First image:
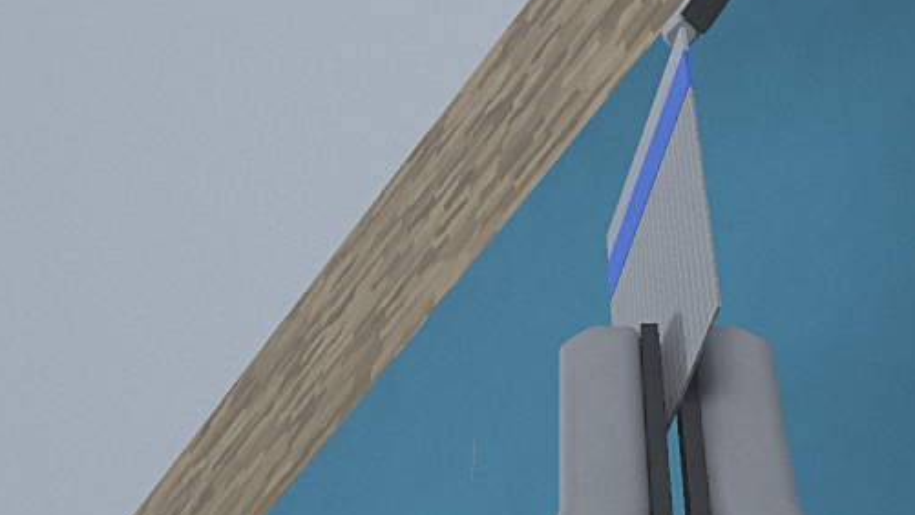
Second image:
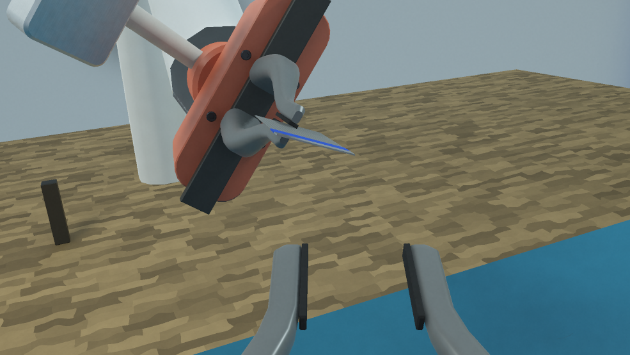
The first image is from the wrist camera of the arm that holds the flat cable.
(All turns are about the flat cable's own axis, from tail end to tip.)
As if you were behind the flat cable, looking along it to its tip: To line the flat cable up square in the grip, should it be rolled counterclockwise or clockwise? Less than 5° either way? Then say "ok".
counterclockwise
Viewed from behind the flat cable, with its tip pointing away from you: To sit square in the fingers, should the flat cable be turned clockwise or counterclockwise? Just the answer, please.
counterclockwise
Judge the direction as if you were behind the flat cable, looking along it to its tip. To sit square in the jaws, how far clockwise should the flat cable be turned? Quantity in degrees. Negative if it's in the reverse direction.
-14
